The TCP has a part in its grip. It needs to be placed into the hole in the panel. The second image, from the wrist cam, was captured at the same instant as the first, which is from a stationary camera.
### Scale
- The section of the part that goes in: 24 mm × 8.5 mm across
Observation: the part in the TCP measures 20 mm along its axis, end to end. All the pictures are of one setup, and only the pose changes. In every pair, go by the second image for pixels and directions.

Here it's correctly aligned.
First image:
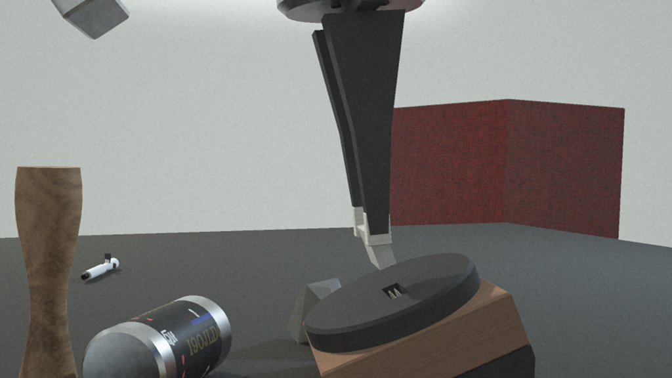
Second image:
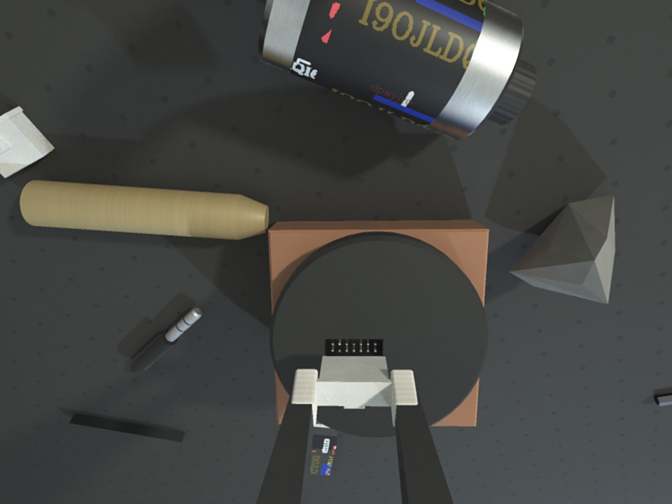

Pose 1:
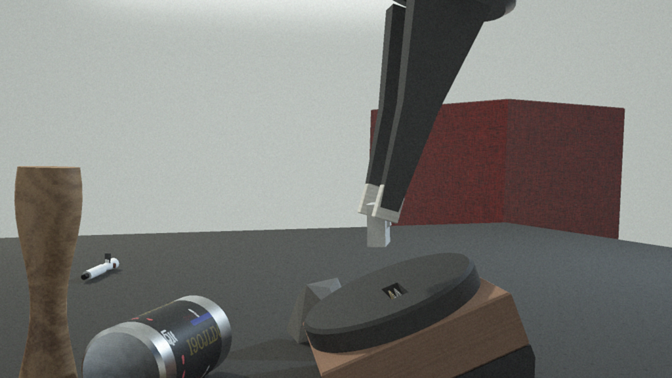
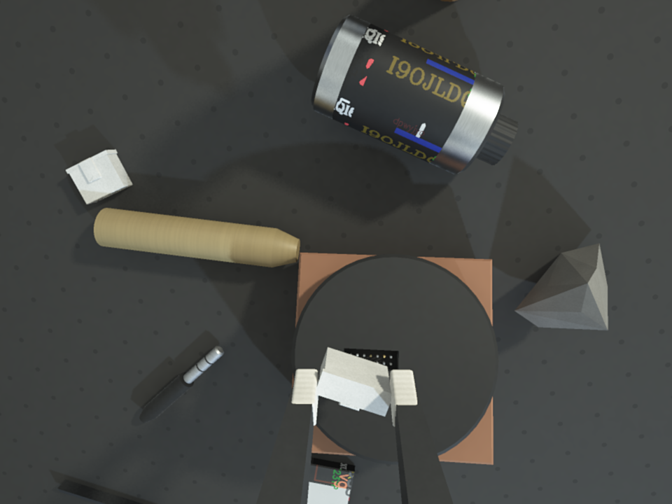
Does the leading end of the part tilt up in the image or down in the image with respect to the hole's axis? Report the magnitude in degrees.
21.1 degrees up
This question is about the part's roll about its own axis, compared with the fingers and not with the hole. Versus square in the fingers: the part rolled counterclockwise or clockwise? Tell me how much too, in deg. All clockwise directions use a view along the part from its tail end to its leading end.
19.0 degrees clockwise
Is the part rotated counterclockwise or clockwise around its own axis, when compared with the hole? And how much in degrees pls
16.8 degrees clockwise
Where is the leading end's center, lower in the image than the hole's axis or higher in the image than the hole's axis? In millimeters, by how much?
0 mm
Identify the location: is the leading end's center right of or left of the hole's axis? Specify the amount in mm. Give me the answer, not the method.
7 mm left
